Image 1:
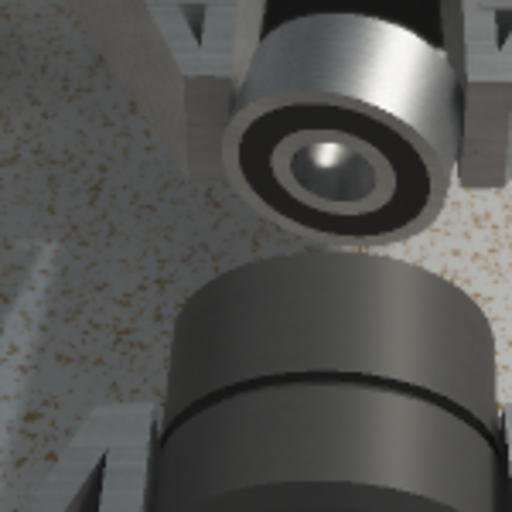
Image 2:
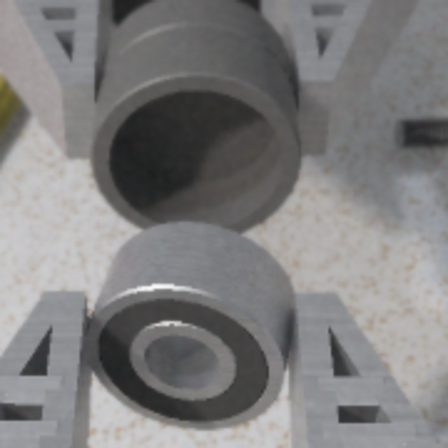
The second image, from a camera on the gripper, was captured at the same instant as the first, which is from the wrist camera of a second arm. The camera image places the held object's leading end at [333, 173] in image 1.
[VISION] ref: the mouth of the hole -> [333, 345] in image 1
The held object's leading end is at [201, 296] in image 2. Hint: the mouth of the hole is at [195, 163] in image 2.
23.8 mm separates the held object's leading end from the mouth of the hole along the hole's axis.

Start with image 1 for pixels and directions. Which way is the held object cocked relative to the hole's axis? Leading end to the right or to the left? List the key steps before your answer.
Leading end at [333, 173]
10 mm back along its center line: [353, 104]
If it were straight, that would be at [335, 103]
The difference has a component of 18.0 px to the right
At about 9.24 px/mm, that's 18.0 / 9.24 = 1.9 mm
Its rear end leans asin(1.9 / 10) = 11° that way, so its leading end points to the left
Final answer: Left

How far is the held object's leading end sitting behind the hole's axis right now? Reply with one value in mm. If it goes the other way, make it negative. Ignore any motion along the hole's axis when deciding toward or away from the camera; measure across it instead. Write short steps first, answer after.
Image 1: leading end at [333, 173], hole at [333, 345]
Image 2: leading end at [201, 296], hole at [195, 163]
Let g be the gap along the axis, d the offset away from image 1's camera, and s the offset to the right in image 1
s ≈ -0.6 mm
In image 1 it looks 18.0 mm out along the axis: 0.83 g - 0.56 d = 18.0
In image 2 it looks 16.7 mm out along the axis: 0.6 g + 0.8 d + 0.01 s = 16.7
Solving: g = 23.8 mm, d = 3.1 mm
Final answer: +3.1
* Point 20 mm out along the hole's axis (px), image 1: [338, 182]
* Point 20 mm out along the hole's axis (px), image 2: [196, 257]
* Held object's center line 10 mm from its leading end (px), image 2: [185, 353]
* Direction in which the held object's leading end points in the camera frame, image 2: [0.20, -0.60, 0.77]
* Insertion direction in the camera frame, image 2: [0.01, -0.62, 0.79]
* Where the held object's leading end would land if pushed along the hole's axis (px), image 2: [200, 180]
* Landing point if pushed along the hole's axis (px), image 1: [326, 364]

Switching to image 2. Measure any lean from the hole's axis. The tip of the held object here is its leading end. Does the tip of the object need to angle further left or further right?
Further left

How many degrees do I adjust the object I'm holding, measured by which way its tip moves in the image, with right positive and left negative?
-11°
